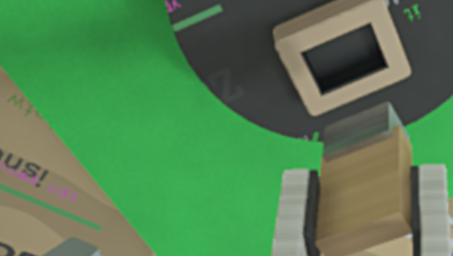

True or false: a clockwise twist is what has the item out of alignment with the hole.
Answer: False

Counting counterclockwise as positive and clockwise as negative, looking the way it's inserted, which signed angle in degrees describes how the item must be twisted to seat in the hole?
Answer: -7°

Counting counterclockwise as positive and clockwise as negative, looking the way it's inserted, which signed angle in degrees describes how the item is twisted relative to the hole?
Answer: 7°

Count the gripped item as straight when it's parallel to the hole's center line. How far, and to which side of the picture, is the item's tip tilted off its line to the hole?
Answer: 12° to the right

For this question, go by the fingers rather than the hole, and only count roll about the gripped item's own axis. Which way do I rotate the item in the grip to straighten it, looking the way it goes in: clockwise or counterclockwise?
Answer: clockwise

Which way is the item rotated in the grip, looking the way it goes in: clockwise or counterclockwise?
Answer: counterclockwise

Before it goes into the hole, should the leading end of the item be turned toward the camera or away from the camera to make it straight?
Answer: away
